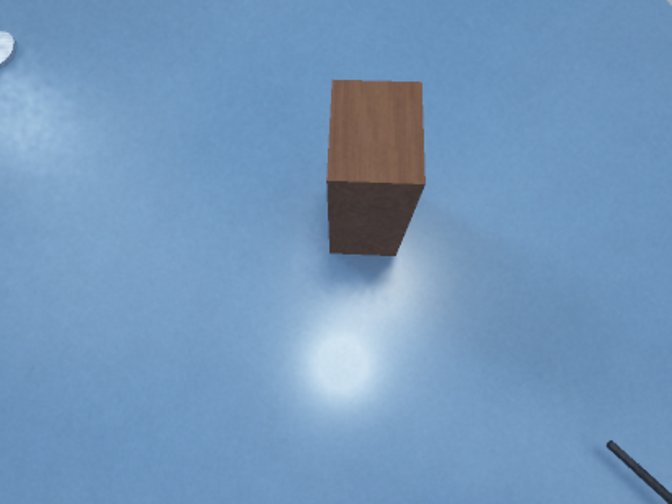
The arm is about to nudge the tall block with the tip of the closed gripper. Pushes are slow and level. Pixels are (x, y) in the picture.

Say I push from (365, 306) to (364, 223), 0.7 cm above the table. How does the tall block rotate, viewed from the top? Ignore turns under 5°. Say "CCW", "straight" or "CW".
straight
